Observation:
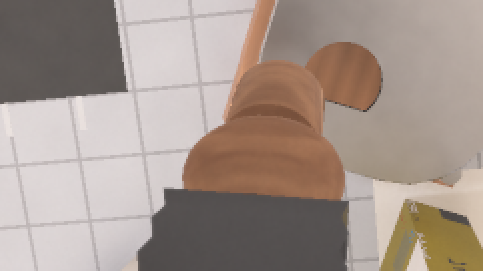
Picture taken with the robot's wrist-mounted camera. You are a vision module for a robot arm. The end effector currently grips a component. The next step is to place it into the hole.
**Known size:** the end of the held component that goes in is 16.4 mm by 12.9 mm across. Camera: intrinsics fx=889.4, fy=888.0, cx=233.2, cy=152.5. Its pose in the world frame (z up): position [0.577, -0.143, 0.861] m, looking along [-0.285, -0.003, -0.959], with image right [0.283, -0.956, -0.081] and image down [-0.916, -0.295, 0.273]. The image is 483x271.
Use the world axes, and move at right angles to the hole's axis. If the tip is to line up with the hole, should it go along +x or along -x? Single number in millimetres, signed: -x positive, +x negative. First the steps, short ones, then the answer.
Move right ≈ 14.3 mm, along [0.28, -0.96, -0.08]
Move down in the image ≈ 2.0 mm, along [-0.96, -0.28, -0.02]
x: 14.3 × 0.28 + 2.0 × -0.96 = 2.1 mm
Answer: -2.1

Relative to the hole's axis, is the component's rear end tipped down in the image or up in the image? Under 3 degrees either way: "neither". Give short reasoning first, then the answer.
Tip at [279, 101]
50 mm back along its center line: [248, 250]
If it were straight, that would be at [299, 196]
The difference has a component of 56.4 px down in the image
At about 7.28 px/mm, that's 56.4 / 7.28 = 7.7 mm
Its rear end leans asin(7.7 / 50) = 9° that way, so its tip points up in the image
Answer: Down

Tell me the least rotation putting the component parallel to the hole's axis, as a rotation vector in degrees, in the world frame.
[5, 11, 1]

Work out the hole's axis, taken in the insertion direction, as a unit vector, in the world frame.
[0.00, 0.09, -1.00]

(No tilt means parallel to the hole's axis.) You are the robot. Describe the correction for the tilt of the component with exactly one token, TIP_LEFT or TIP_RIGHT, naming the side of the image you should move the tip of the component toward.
TIP_LEFT

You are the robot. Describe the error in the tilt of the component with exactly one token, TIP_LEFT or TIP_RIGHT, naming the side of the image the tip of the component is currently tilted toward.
TIP_RIGHT

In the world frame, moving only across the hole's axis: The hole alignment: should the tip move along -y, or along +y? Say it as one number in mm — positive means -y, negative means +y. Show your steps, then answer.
Move right ≈ 14.3 mm, along [0.28, -0.96, -0.08]
Move down in the image ≈ 2.0 mm, along [-0.96, -0.28, -0.02]
y: 14.3 × -0.96 + 2.0 × -0.28 = -14.3 mm
Answer: +14.3

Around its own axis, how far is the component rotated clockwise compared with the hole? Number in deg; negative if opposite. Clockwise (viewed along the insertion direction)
-15

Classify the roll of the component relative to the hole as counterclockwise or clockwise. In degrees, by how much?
Counterclockwise, 15 degrees

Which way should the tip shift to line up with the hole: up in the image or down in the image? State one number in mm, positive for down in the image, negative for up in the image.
+2.0
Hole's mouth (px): [342, 81]
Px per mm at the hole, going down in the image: 4.7

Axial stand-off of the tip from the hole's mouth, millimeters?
Can't tell exactly when looking along the axis: probably 21 to 41 mm. A side view would settle it.
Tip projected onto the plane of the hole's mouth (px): [273, 71]
